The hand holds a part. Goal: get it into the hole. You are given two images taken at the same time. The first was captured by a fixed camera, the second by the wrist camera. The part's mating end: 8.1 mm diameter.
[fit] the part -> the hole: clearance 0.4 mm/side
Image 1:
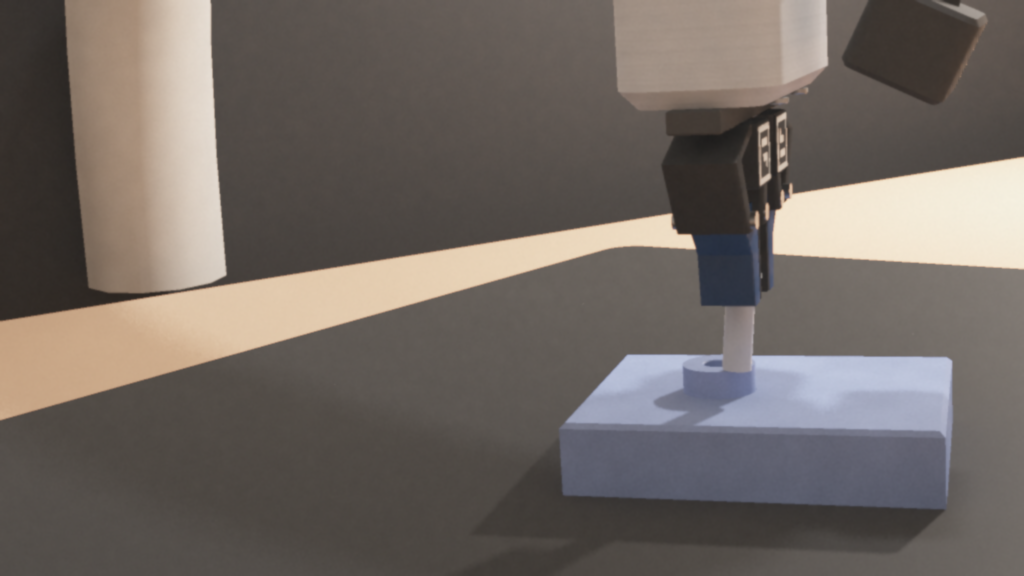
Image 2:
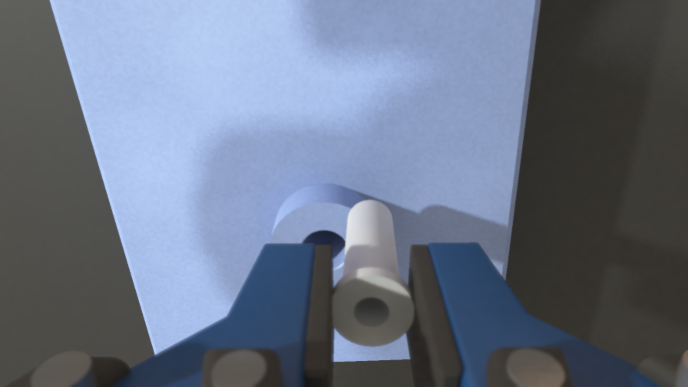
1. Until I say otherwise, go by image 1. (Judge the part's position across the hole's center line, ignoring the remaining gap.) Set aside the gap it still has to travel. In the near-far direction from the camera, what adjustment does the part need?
Move it farther from the camera.
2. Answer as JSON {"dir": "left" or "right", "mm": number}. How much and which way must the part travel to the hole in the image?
{"dir": "left", "mm": 5.0}
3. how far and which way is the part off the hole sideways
5.0 mm right
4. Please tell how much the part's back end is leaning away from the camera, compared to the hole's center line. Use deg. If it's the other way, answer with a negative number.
1.4
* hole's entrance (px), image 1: (718, 363)
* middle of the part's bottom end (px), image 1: (736, 369)
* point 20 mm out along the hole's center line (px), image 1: (716, 294)
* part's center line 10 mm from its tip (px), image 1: (738, 334)
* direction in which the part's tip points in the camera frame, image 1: [-0.02, 0.99, 0.17]
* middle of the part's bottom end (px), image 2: (369, 220)
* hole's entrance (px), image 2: (324, 251)
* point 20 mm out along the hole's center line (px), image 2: (319, 324)
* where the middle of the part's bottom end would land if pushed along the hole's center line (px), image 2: (369, 219)
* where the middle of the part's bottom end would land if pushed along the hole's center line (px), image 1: (736, 370)
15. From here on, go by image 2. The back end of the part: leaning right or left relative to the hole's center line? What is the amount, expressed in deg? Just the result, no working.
left, 2.3°
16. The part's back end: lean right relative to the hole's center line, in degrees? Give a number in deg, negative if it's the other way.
-2.3
